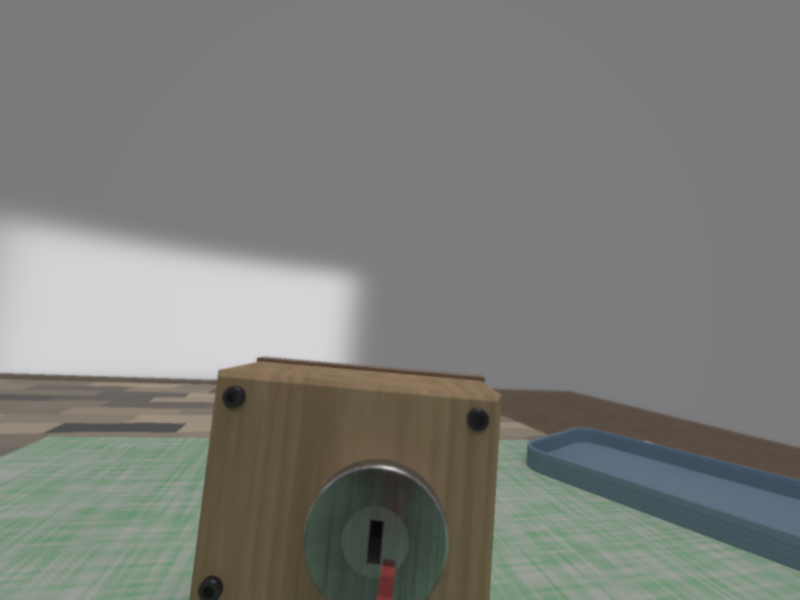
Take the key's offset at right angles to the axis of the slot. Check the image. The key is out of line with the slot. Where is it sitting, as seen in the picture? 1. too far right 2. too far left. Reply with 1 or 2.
1
